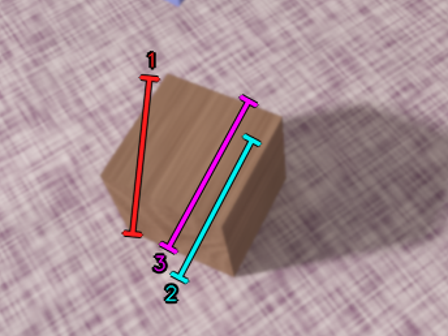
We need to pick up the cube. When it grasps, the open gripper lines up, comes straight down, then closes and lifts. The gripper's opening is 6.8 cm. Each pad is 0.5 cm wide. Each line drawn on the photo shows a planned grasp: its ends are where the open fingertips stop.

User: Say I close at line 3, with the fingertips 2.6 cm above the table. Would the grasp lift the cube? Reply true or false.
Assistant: true
